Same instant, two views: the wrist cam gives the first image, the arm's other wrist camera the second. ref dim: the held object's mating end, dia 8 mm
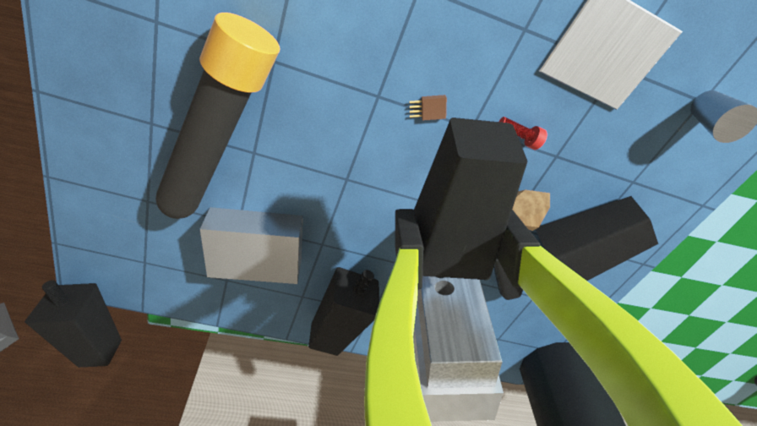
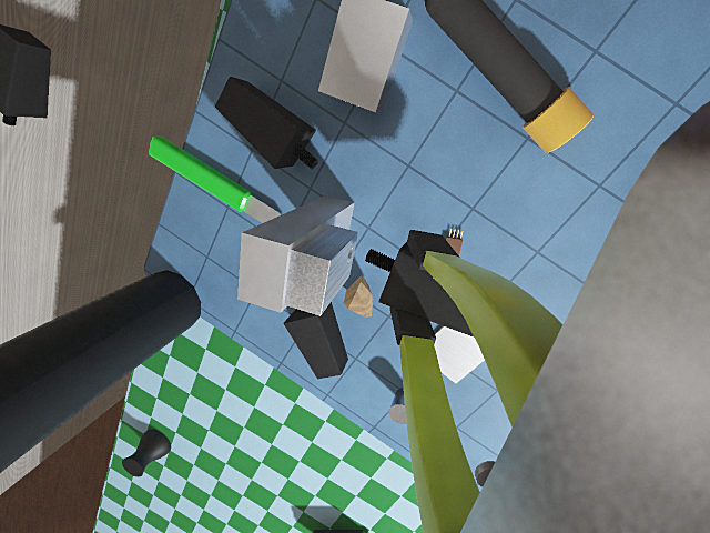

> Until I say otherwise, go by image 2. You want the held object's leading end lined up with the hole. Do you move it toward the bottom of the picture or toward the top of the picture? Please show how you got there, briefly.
Tip at (368,254), hole at (349,255)
Gap along the axis ≈ 9.7 mm
Pushed straight in, it lands at (351,250)
Its miss has a component of 5.8 px toward the top of the picture
Scale that way ≈ 1.85 px/mm
Offset = 5.8 / 1.85 = 3.1 mm
=> Down
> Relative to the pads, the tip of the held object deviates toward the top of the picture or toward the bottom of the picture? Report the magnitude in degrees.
Up, 7 degrees
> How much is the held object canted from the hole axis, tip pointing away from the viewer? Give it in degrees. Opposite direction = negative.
+4
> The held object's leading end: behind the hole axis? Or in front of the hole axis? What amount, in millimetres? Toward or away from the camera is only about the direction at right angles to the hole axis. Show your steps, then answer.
Image 2: tip at (368,254), hole at (349,255)
Image 1: tip at (439,271), hole at (444,287)
Let g be the gap along the axis, d the offset away from image 2's camera, and s the offset downward in image 2
s ≈ -3.1 mm
In image 2 it looks 9.4 mm out along the axis: 0.98 g + 0.19 d = 9.4
In image 1 it looks 6.7 mm out along the axis: 0.68 g + 0.73 d - 0.1 s = 6.7
Solving: g = 9.6 mm, d = -0.2 mm
=> In front, 0.2 mm
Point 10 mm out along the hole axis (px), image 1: (446,272)
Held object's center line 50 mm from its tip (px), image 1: (469,188)
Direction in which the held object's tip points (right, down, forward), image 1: [-0.12, 0.70, 0.70]
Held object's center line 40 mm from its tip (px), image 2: (438,286)
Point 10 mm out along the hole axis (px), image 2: (367,260)
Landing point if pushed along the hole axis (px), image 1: (437,286)
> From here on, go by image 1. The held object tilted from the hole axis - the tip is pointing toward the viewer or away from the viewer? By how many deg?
Away, 6 degrees
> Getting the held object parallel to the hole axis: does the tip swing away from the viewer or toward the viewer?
Toward
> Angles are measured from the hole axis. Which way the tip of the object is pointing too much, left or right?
It points too much to the left.
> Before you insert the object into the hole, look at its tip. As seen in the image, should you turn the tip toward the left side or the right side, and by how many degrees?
The right side, 9 degrees
